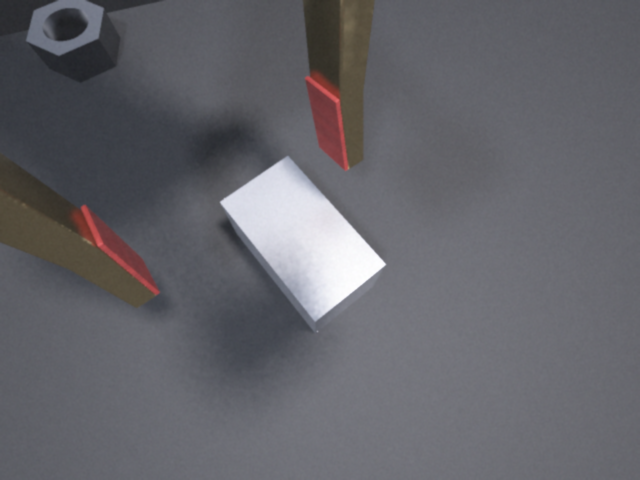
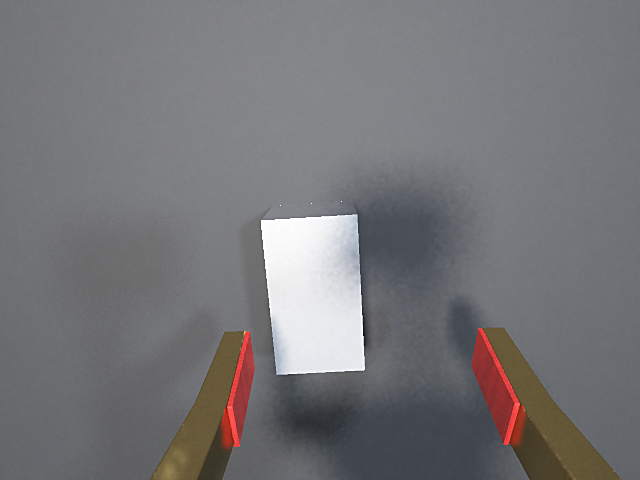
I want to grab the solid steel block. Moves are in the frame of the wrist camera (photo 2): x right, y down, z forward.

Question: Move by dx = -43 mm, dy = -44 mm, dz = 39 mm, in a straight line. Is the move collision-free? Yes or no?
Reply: No

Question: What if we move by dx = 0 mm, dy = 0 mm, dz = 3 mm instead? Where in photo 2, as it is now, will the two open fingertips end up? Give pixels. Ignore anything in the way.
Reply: (254, 348) and (471, 345)

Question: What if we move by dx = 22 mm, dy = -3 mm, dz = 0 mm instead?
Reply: (320, 340) and (542, 337)

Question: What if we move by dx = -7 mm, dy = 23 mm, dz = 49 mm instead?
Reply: (254, 373) and (416, 371)

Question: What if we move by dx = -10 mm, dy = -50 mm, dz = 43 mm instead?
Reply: (245, 205) and (412, 202)

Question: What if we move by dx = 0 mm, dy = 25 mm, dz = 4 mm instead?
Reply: (254, 421) and (469, 419)

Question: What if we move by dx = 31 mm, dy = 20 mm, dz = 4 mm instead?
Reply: (346, 406) and (562, 403)

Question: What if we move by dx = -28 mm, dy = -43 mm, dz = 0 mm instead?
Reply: (165, 216) and (385, 211)

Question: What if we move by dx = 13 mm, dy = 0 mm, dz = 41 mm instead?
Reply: (299, 324) and (469, 322)
